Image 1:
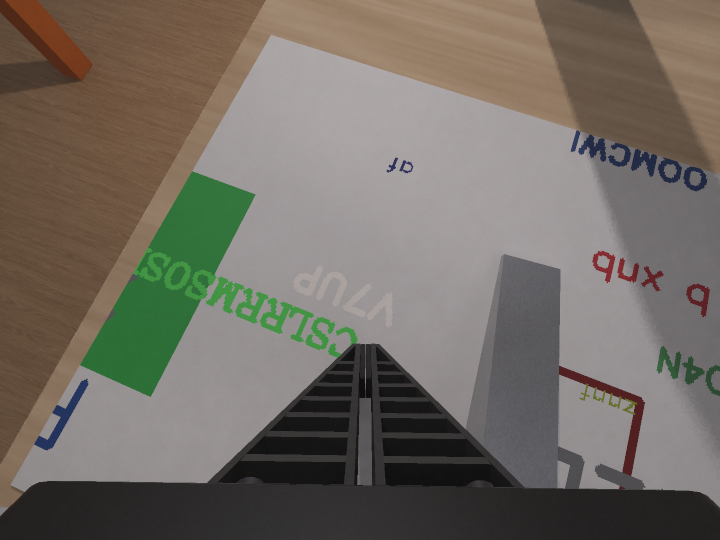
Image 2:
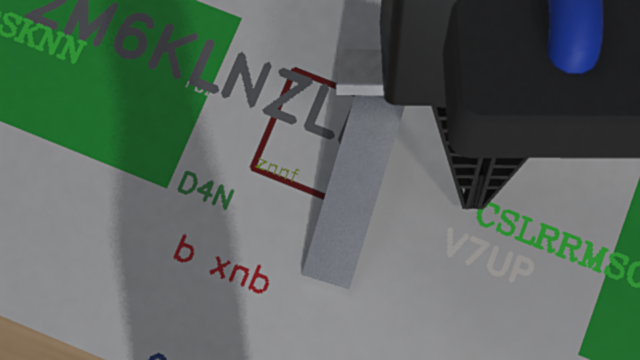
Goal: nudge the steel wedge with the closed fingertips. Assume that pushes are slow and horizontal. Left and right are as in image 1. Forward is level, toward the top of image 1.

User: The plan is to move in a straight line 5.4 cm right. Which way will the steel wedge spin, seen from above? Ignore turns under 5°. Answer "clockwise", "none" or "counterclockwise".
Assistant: clockwise
